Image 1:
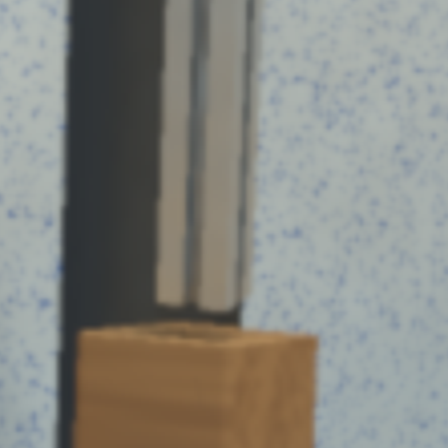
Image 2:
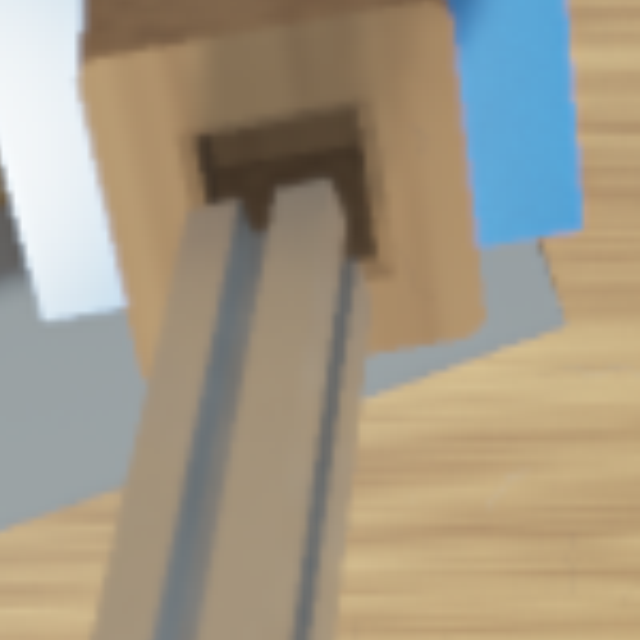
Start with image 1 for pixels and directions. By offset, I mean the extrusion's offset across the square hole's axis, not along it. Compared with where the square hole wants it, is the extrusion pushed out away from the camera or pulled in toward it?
Pulled in

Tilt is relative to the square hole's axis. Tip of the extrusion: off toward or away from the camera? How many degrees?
Away, 10°
